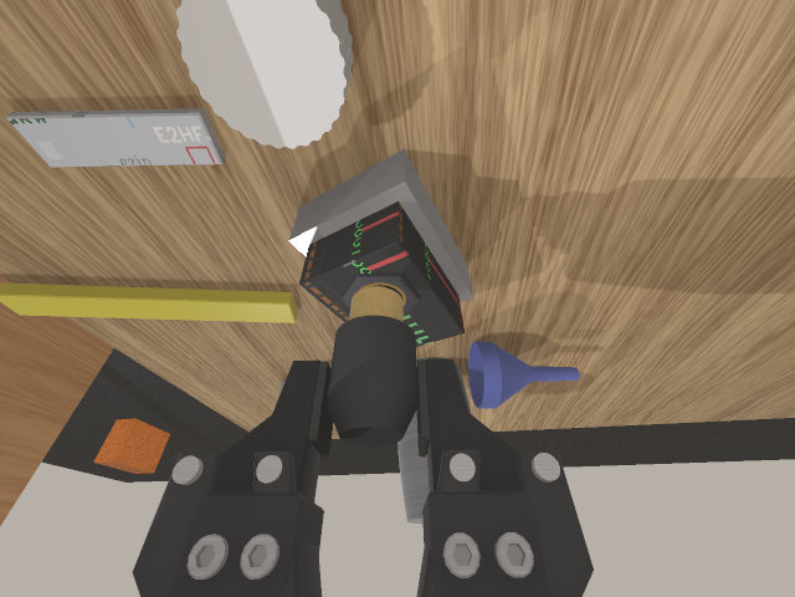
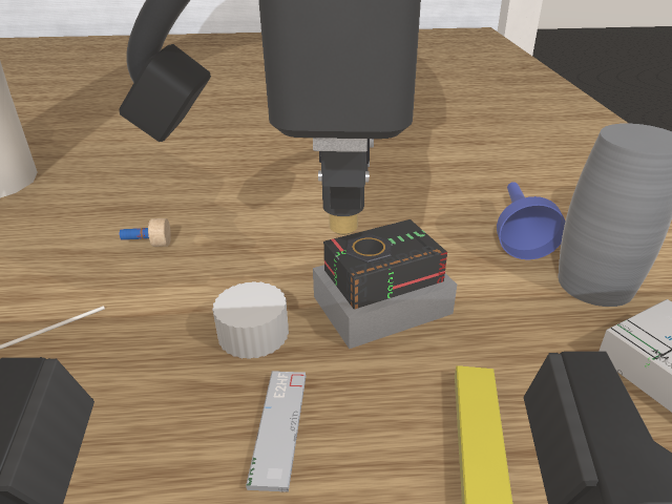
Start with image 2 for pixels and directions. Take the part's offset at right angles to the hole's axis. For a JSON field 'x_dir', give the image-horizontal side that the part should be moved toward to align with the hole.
right
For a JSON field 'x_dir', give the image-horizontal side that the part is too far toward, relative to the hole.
left
